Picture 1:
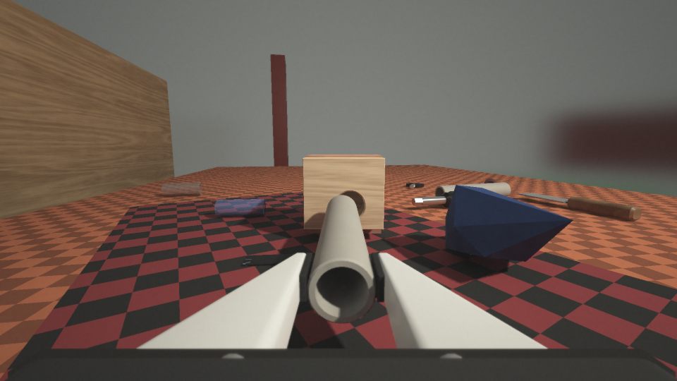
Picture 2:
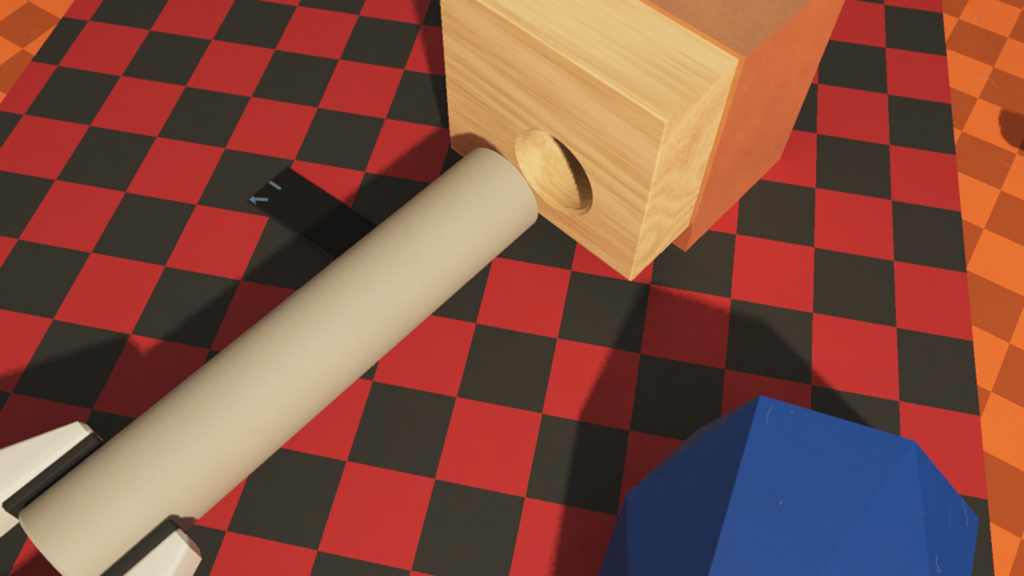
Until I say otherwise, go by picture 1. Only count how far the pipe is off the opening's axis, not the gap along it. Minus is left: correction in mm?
6.0 mm
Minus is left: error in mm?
-6.0 mm
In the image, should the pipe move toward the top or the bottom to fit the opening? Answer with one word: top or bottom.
top
